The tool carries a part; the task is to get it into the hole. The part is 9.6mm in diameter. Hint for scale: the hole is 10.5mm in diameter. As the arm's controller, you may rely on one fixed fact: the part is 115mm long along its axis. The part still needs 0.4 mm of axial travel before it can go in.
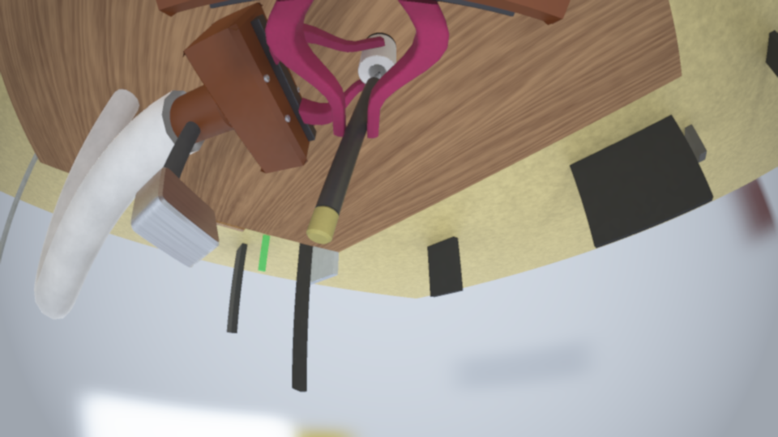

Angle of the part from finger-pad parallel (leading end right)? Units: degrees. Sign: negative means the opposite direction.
9

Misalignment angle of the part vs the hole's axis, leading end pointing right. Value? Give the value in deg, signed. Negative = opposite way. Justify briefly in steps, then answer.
Leading end at (379, 72)
50 mm back along its center line: (359, 121)
If it were straight, that would be at (375, 122)
The difference has a component of 15.8 px left
At about 2.08 px/mm, that's 15.8 / 2.08 = 7.6 mm
Its tail end leans asin(7.6 / 50) = 9° that way, so its leading end points right
So: 9

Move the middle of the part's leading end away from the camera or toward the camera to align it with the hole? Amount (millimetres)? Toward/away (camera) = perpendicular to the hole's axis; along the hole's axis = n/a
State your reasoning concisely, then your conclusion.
Leading end at (379, 72), hole at (377, 72)
Gap along the axis ≈ 0.4 mm
Pushed straight in, it lands at (379, 71)
Its miss has a component of 0.3 px toward the camera
Scale that way ≈ 1.38 px/mm
Offset = 0.3 / 1.38 = 0.2 mm
So: Away, 0.2 mm
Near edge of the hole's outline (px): (377, 64)
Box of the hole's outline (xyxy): [368, 64, 385, 79]
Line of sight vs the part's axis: 31 deg
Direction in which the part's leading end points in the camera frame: [0.17, -0.83, 0.53]
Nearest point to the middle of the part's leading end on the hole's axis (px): (377, 72)
